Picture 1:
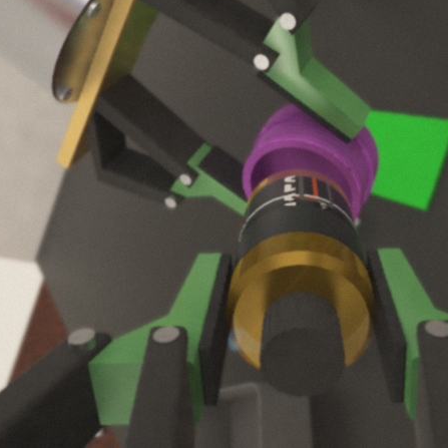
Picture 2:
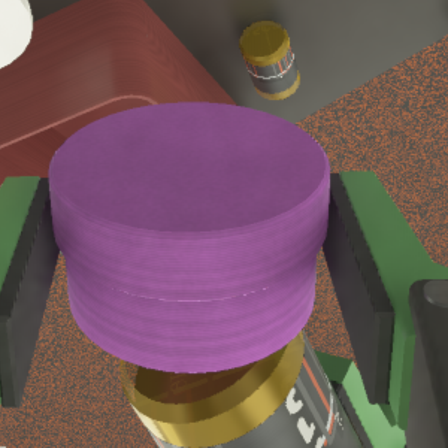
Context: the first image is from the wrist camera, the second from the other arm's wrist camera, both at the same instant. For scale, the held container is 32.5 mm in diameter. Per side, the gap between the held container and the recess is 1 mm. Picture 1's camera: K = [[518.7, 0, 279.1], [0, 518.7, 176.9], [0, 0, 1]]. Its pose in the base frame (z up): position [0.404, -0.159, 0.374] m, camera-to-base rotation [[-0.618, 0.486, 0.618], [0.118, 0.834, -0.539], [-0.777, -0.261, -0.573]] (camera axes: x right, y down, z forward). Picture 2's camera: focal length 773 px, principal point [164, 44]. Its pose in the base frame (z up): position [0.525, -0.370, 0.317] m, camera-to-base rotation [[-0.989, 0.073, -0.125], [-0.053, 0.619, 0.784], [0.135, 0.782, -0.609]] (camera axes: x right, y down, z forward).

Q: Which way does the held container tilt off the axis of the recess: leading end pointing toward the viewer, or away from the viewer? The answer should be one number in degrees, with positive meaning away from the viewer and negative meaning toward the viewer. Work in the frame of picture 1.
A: 21
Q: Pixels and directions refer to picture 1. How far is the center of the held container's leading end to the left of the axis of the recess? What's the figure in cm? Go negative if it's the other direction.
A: -0.27
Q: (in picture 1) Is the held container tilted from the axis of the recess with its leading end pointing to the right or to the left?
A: left
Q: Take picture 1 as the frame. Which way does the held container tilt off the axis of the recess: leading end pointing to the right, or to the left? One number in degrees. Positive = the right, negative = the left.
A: -11
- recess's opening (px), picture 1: [299, 192]
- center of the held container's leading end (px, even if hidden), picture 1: [297, 216]
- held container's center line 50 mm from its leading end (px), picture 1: [300, 312]
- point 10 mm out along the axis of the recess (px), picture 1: [290, 211]
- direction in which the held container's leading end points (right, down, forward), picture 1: [0.02, -0.35, 0.94]
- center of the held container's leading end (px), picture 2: [198, 331]
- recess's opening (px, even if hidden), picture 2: [191, 285]
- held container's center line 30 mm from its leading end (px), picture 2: [261, 438]
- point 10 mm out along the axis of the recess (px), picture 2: [192, 334]
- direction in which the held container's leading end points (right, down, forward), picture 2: [-0.41, -0.82, -0.39]
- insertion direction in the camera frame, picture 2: [-0.03, -0.94, -0.33]
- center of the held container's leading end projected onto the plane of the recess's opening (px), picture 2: [197, 276]
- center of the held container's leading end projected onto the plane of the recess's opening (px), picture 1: [307, 195]
